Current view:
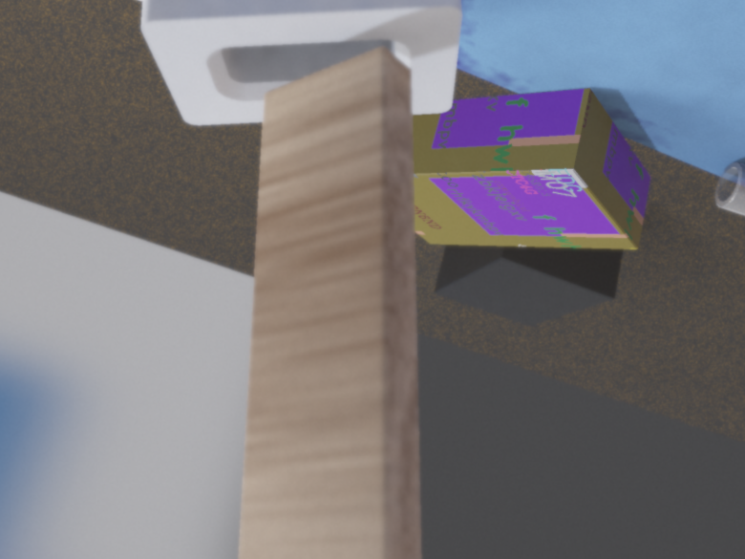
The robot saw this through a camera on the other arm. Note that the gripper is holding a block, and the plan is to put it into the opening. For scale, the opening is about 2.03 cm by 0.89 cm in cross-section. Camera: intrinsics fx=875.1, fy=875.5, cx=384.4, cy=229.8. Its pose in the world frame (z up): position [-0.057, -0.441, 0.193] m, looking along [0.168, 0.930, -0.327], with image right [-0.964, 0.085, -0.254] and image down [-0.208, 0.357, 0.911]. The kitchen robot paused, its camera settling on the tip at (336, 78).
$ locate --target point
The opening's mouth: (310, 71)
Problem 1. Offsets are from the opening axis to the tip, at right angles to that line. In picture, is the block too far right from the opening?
Yes
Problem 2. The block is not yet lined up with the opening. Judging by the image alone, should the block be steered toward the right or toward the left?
Toward the left
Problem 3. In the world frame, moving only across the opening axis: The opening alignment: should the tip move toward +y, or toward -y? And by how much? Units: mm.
2.4 mm +y
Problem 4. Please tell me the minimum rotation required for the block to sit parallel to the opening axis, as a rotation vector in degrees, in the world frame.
[-1, -2, 0]
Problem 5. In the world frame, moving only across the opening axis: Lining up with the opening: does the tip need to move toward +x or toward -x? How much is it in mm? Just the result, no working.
3.1 mm +x
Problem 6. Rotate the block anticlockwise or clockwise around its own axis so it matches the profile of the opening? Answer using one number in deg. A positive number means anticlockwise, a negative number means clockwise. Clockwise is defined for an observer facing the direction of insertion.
-33
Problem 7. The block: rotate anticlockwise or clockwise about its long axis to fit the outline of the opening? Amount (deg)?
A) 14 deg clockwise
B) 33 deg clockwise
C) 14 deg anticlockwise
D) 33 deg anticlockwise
B
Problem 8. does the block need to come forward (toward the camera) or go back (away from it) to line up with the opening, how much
back, 2.8 mm
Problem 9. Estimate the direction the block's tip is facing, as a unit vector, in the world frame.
[0.26, 0.03, -0.96]
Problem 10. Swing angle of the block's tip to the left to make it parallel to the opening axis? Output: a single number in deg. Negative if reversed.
3
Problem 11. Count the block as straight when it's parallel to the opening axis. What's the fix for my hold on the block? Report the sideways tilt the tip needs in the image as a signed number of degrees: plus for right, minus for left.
-3°
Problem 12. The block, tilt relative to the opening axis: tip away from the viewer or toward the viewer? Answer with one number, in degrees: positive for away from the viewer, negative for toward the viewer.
1
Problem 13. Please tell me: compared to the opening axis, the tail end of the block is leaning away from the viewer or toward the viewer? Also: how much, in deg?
1 deg toward
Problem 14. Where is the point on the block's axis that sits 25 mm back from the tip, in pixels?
(332, 286)
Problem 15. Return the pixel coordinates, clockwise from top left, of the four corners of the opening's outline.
(217, 55), (396, 46), (396, 87), (231, 95)
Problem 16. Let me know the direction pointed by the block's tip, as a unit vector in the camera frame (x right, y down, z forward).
[-0.01, -0.92, 0.38]
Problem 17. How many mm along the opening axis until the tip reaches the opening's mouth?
2.6 mm
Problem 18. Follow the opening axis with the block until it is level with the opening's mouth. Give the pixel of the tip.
(335, 58)
